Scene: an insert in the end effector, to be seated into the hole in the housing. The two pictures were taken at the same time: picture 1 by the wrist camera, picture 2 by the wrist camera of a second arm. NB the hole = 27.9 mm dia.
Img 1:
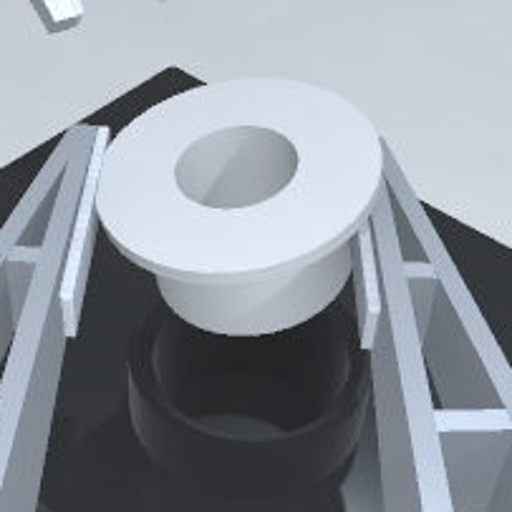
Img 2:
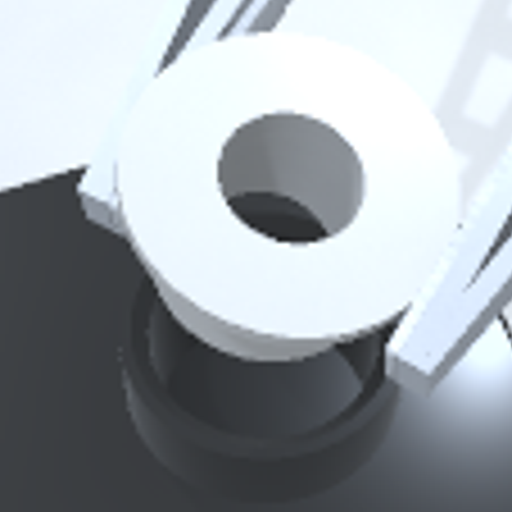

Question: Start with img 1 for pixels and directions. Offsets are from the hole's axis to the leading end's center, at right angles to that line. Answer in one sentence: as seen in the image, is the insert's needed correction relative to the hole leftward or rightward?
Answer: Its needed correction is rightward.
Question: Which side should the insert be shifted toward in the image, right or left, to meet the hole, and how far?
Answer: Right, 0.7 mm
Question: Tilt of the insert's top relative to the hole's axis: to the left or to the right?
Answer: left
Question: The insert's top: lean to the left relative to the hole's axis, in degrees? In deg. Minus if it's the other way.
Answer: 10
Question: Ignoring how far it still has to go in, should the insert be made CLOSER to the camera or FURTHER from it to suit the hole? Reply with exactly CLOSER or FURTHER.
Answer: CLOSER
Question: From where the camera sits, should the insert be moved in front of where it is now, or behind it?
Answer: in front
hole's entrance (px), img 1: [252, 348]
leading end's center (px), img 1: [254, 259]
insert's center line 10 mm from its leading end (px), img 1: [243, 204]
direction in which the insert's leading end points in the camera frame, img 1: [0.15, 0.83, 0.54]
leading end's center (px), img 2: [265, 251]
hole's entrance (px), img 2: [263, 324]
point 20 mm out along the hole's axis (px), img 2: [264, 232]
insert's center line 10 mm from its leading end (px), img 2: [281, 207]
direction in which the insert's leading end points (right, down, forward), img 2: [-0.12, 0.31, 0.94]
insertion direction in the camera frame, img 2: [0.04, 0.40, 0.92]
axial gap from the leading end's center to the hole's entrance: 17.7 mm
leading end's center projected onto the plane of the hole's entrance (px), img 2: [265, 331]
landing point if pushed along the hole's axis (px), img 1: [247, 343]
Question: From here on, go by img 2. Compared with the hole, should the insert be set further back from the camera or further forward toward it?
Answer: Further back
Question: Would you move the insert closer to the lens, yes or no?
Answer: No
